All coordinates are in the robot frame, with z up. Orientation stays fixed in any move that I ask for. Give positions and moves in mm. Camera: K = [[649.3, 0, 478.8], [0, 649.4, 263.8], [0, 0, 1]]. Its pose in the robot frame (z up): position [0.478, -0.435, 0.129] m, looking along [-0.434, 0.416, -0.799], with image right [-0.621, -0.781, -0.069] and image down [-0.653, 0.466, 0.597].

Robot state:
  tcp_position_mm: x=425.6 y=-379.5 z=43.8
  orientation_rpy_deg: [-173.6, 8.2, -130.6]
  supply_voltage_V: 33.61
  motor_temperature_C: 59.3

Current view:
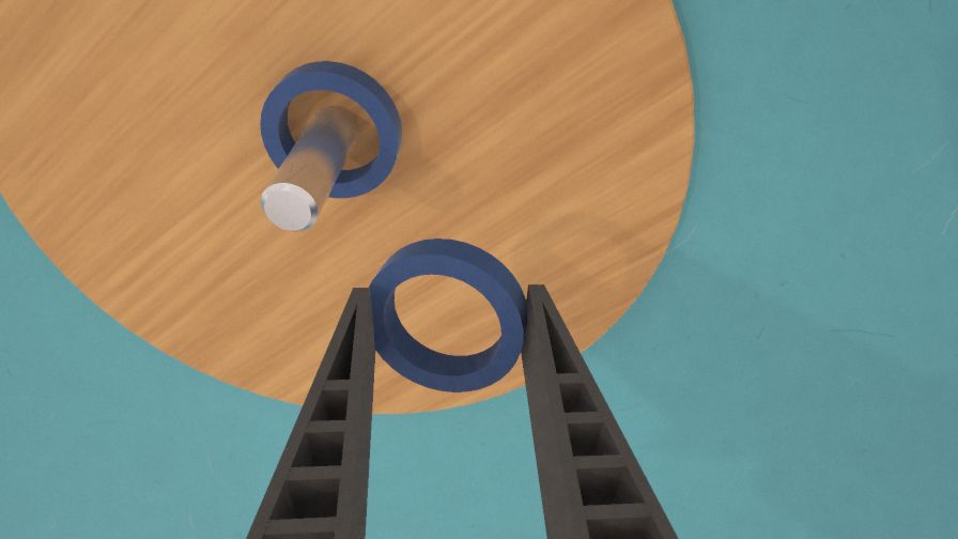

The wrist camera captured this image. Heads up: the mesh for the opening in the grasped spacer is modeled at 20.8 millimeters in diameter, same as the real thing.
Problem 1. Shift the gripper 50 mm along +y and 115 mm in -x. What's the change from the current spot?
x=-115.0 y=50.0 z=0.0
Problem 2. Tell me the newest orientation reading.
[-173.6, 8.2, -130.6]
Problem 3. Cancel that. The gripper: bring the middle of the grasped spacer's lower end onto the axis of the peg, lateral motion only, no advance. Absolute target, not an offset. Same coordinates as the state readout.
x=456.0 y=-368.1 z=43.8
